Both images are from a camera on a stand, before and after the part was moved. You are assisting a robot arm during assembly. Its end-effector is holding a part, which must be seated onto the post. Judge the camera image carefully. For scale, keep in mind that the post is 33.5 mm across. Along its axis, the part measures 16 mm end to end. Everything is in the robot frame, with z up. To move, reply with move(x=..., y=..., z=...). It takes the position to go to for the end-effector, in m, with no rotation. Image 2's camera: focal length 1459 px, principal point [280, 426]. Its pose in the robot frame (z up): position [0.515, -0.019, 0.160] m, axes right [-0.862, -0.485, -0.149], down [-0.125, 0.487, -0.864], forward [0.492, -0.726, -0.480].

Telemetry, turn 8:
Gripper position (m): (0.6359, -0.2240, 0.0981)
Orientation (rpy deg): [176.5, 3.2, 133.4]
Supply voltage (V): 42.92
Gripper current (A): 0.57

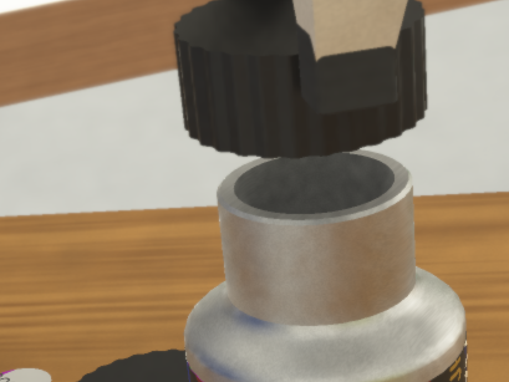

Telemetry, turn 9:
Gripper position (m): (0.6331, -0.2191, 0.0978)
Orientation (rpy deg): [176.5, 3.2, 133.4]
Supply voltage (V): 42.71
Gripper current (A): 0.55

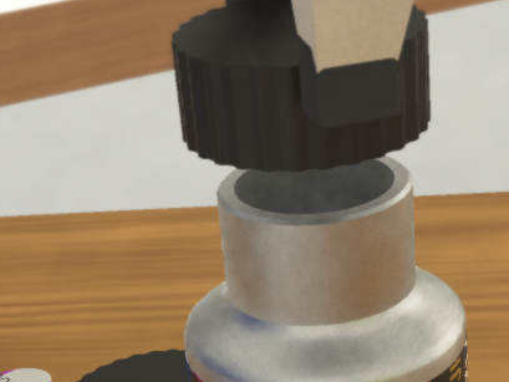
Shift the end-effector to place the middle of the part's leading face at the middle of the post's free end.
move(x=0.6356, y=-0.2231, z=0.0864)
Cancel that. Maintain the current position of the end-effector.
move(x=0.6331, y=-0.2191, z=0.0978)
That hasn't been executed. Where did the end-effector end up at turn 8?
(0.6359, -0.2240, 0.0981)
